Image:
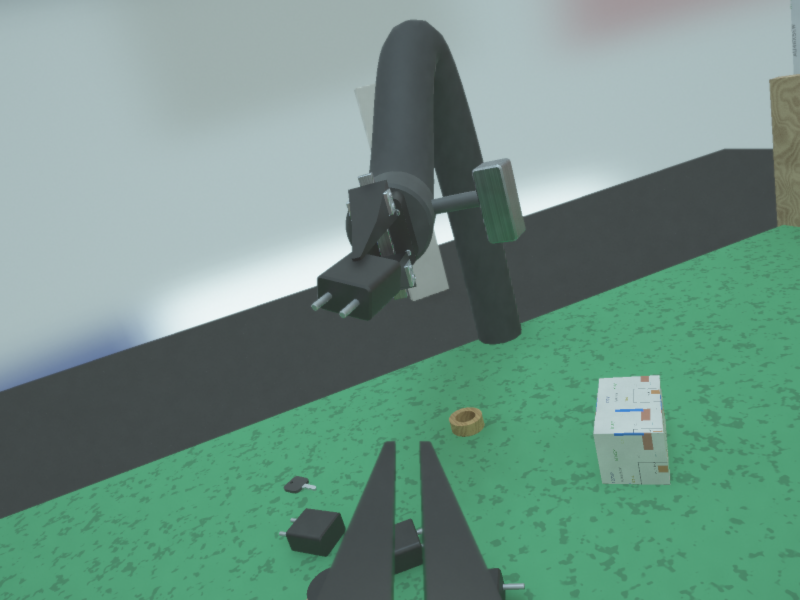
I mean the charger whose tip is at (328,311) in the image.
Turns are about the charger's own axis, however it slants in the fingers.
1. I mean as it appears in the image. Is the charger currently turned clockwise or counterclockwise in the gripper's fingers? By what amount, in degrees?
Clockwise, 19 degrees
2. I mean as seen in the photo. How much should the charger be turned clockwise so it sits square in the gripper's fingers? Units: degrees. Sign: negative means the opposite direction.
-19
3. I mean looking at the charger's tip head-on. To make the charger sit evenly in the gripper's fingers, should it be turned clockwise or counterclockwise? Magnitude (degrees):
Counterclockwise, 19 degrees
